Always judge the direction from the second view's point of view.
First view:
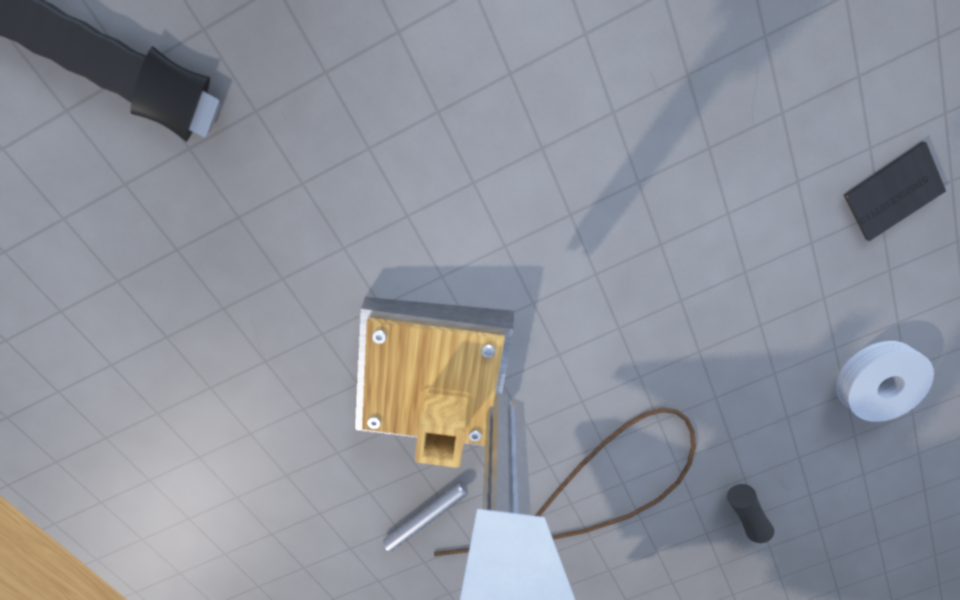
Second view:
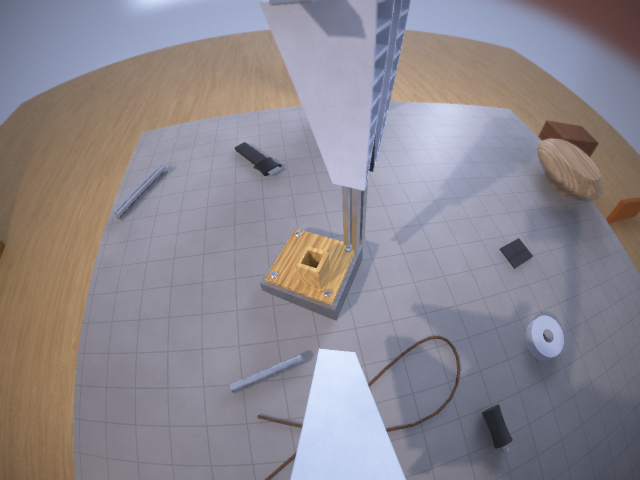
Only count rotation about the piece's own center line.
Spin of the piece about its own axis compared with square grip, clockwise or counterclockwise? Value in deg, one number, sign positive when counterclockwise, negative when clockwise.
-16
